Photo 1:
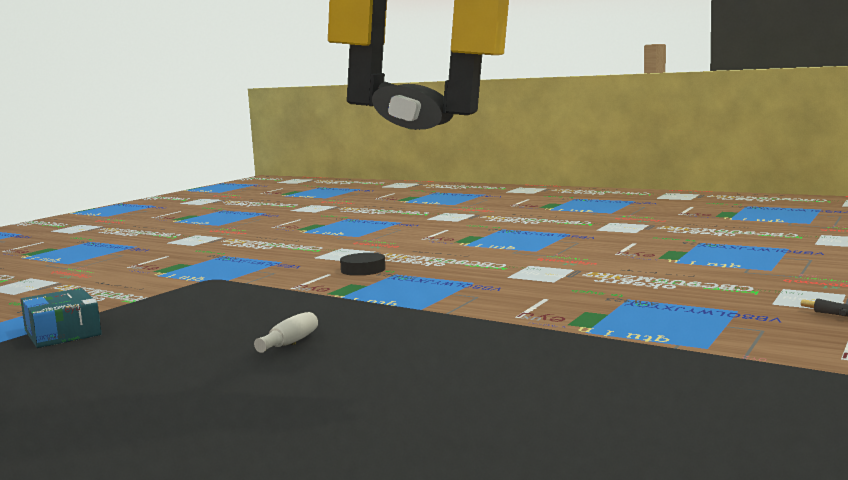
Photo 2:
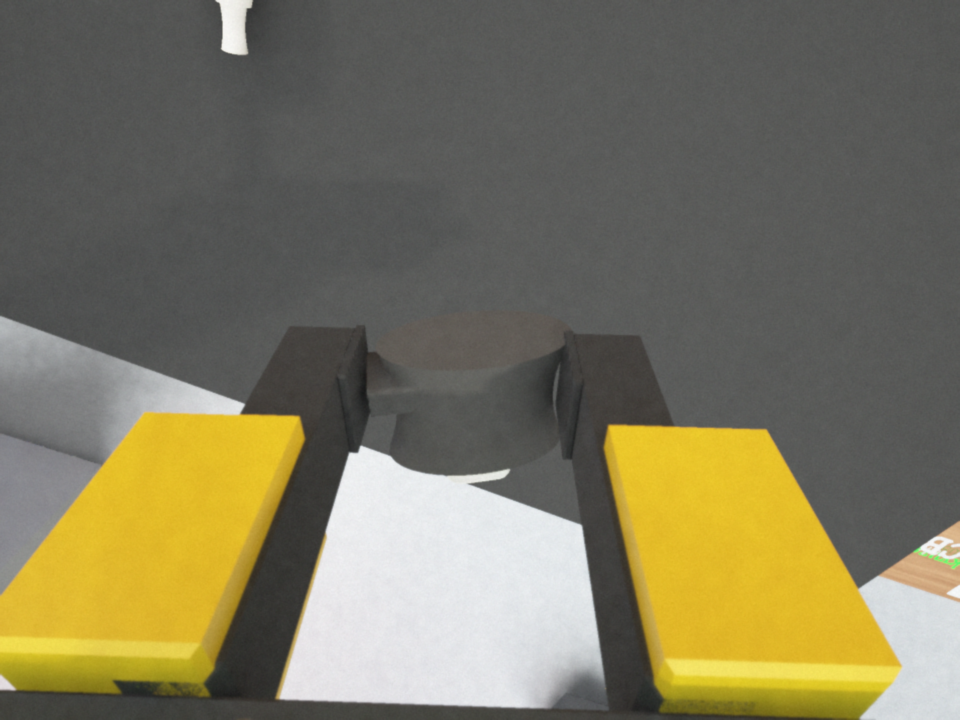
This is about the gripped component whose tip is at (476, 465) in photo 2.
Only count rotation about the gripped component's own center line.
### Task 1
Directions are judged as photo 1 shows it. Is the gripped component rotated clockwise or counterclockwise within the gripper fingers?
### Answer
Clockwise
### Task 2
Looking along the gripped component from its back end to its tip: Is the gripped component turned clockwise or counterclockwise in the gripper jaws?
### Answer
Counterclockwise
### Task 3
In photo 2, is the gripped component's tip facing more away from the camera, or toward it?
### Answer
Away
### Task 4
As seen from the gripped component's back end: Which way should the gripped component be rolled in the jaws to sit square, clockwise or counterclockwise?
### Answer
Clockwise
